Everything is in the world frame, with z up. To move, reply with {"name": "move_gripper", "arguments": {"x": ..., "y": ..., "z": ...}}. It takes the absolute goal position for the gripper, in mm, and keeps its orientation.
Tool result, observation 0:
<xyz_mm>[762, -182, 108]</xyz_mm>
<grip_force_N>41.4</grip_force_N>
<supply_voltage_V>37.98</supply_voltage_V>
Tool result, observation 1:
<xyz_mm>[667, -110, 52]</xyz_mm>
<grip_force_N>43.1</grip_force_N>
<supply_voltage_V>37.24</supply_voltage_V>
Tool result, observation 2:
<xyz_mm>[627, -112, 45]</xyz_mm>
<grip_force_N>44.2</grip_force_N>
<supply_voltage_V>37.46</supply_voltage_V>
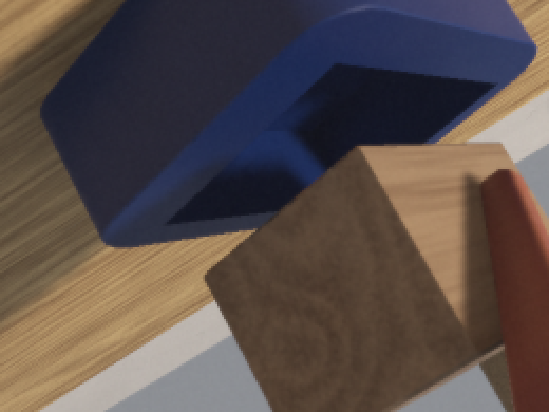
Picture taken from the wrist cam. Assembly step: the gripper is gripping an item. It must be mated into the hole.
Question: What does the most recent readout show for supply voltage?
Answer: 37.46 V

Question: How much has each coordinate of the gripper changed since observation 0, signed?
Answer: [-135, 70, -63]
